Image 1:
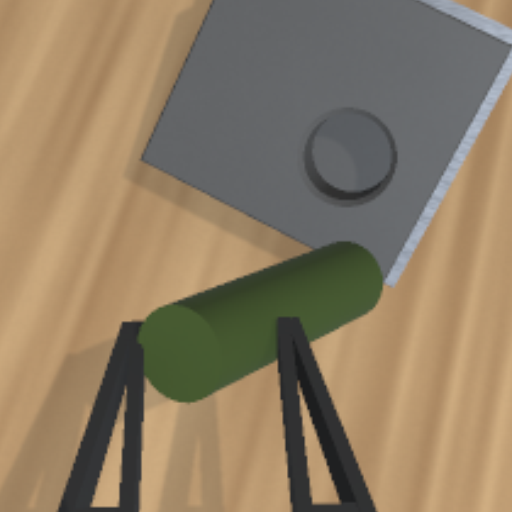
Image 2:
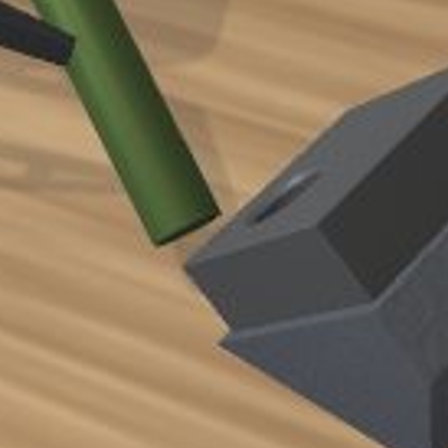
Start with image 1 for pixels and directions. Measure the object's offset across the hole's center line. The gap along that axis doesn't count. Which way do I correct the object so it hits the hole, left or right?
left

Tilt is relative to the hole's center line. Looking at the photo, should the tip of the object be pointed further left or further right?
It should be pointed further left.

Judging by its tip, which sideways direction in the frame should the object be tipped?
Left

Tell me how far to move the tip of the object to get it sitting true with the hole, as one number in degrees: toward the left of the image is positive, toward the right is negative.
20°

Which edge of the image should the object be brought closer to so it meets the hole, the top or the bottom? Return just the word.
top

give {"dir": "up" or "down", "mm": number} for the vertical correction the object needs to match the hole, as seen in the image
{"dir": "up", "mm": 17.0}
